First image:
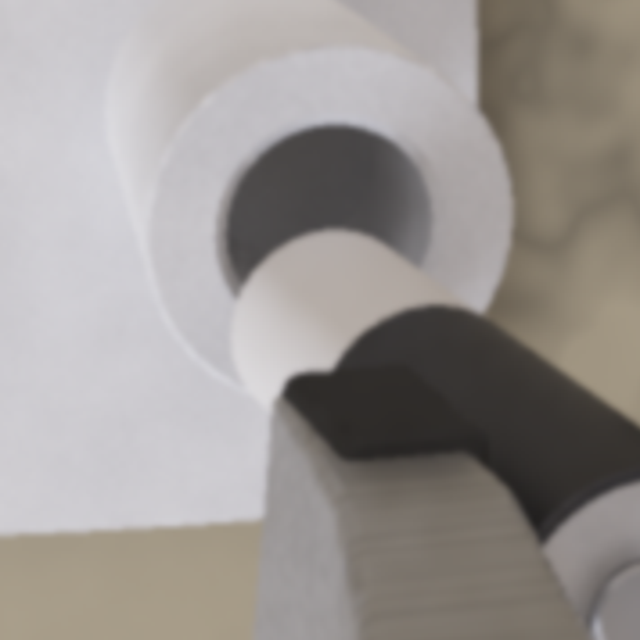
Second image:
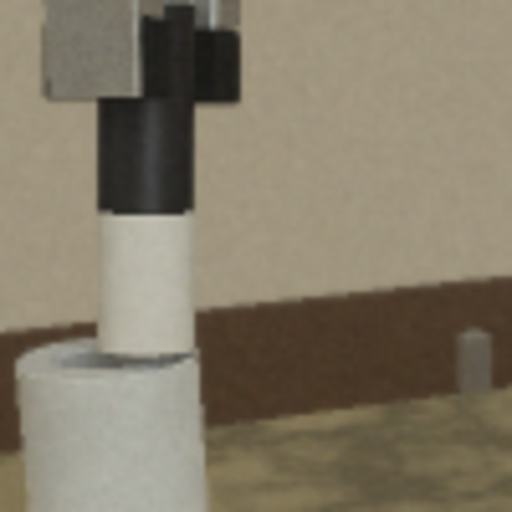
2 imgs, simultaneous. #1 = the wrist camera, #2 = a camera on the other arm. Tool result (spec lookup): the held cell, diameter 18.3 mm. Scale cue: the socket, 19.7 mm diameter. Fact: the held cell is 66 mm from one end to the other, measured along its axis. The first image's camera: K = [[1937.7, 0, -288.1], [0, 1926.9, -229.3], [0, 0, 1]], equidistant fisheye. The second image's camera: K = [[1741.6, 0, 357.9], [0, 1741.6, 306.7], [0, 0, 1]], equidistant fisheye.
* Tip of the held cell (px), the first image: (324, 325)
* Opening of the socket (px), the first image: (332, 230)
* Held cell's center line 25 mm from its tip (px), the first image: (417, 409)
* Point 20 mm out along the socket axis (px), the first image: (372, 287)
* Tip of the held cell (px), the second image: (145, 351)
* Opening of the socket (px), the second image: (106, 355)
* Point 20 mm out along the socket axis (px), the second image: (98, 252)
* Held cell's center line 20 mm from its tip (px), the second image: (145, 245)
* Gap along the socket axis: 1 mm
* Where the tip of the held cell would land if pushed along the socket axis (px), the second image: (145, 358)
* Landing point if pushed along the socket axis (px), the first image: (322, 321)
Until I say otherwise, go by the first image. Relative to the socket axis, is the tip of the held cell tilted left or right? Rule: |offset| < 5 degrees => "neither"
Left
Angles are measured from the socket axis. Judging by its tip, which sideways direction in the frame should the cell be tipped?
Right
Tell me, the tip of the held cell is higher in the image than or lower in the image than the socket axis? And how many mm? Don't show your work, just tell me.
9 mm lower
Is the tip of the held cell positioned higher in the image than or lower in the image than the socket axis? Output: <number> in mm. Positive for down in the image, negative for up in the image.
+9
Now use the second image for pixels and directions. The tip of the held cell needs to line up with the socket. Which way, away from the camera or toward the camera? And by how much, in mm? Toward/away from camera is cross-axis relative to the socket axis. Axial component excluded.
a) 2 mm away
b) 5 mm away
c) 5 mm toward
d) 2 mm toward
b
